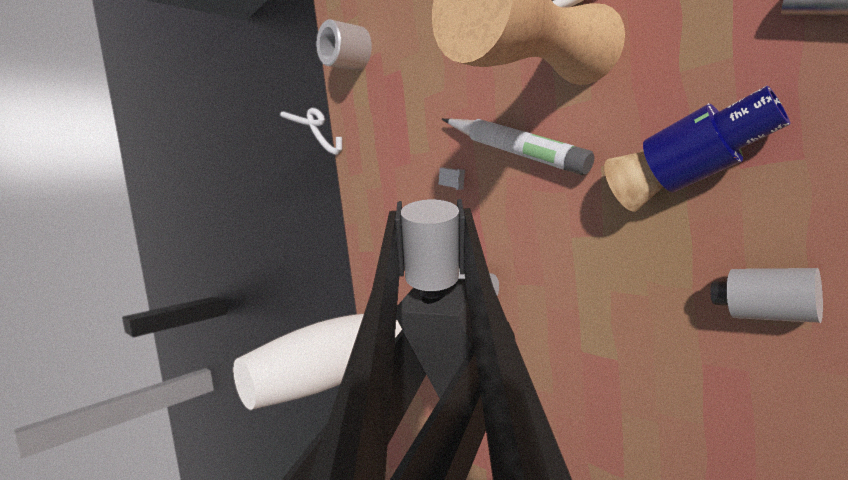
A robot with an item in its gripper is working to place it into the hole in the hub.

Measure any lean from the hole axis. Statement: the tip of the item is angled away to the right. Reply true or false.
false

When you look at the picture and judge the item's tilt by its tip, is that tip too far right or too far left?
The tip is too far left.

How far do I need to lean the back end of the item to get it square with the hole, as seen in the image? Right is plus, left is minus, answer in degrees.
-20°

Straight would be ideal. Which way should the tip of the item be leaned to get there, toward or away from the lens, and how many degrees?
Toward the lens, 8°
